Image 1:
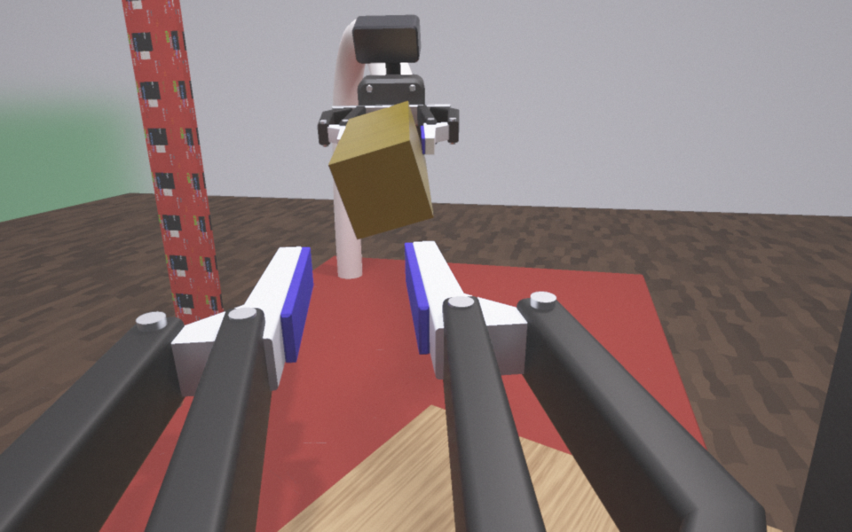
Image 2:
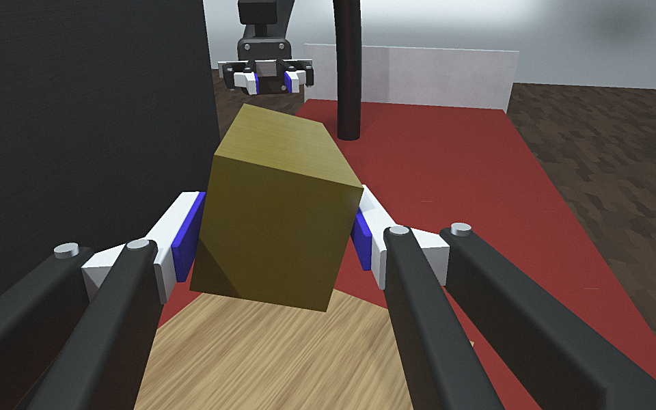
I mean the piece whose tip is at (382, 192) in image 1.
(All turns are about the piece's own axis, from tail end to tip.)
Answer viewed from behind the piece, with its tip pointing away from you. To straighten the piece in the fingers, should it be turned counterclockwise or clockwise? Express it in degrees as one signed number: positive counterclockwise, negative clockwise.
15.7
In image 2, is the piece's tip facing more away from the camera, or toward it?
Away
